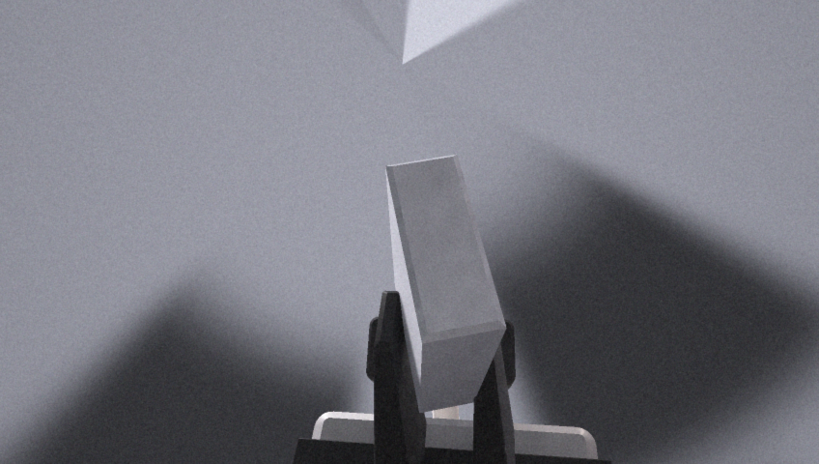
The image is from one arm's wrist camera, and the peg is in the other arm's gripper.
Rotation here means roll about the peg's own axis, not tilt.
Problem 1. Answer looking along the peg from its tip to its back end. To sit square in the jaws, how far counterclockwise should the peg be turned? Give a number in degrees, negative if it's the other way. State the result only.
-15
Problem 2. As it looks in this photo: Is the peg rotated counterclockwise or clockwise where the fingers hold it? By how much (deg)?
counterclockwise, 15 deg
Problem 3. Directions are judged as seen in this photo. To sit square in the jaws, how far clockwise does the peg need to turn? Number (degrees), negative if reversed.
15
